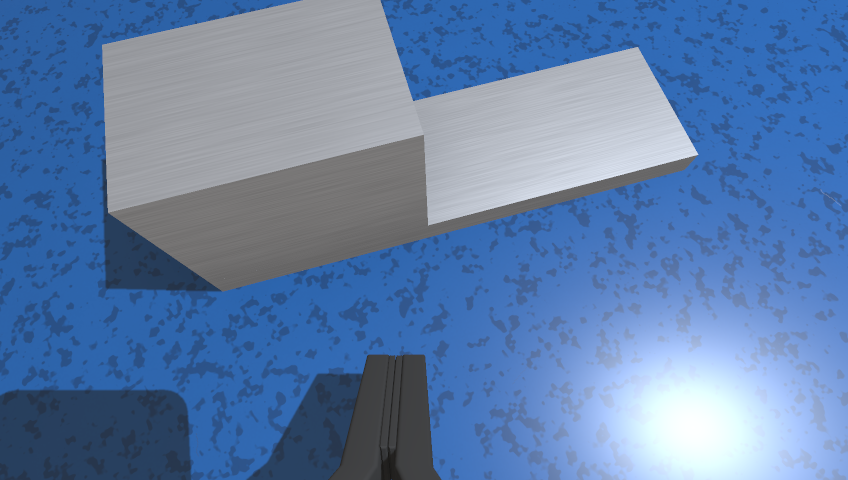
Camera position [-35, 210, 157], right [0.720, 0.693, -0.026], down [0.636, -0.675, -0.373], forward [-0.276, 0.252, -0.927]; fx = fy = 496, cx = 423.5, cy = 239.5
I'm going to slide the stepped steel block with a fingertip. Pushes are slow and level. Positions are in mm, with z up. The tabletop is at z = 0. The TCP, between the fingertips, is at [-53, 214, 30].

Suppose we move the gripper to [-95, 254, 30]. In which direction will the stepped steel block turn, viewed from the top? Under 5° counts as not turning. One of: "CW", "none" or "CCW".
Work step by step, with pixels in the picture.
The push goes from [397, 373] to [392, 169].
In the picture, it goes mostly up.
The center of mass is at [342, 152]. Projected to the push's height, it's at [339, 144].
The push's line passes right of the center of mass.
Pushing up, right of the center of mass, turns it counterclockwise.
Answer: CCW

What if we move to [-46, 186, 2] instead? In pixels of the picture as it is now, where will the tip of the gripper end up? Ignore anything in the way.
[352, 477]

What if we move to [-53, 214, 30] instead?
[397, 374]

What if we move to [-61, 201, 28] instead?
[339, 389]
